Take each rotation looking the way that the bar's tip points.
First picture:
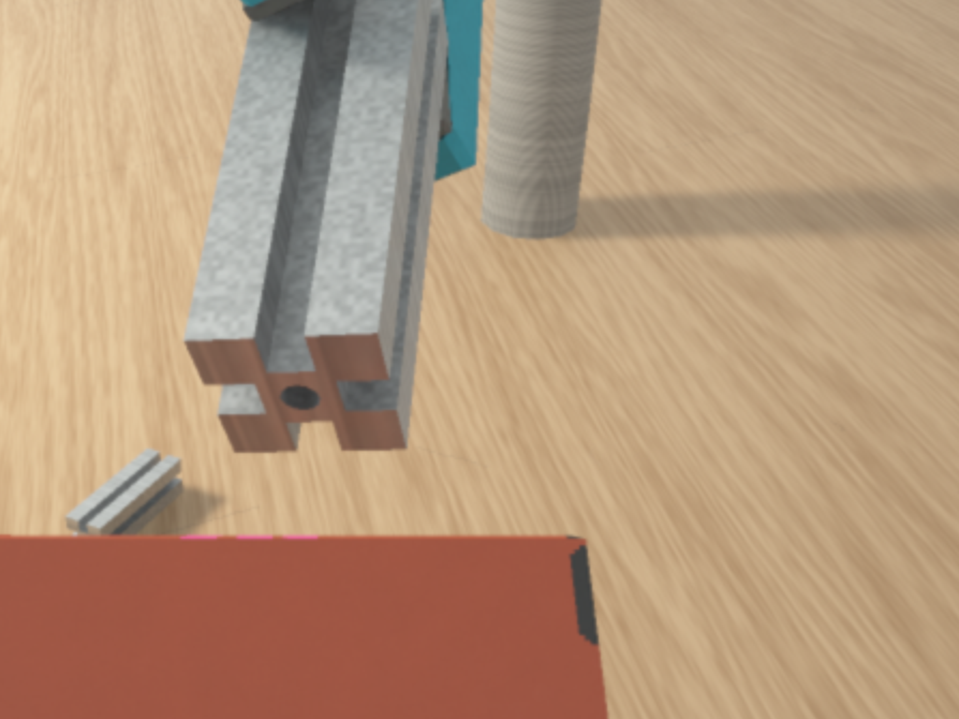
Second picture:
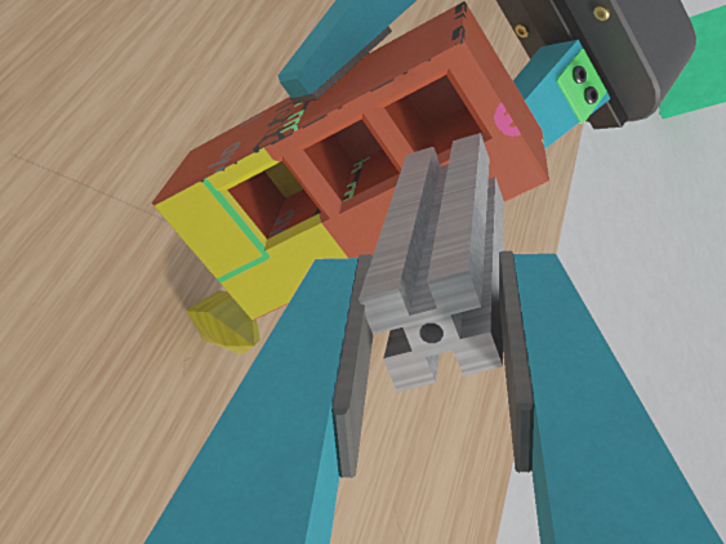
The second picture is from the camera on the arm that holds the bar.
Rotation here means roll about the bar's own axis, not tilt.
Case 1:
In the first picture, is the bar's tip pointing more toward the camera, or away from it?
Toward
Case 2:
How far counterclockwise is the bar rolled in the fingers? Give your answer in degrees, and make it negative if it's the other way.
17
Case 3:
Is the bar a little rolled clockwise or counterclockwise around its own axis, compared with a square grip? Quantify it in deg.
Counterclockwise, 17 degrees
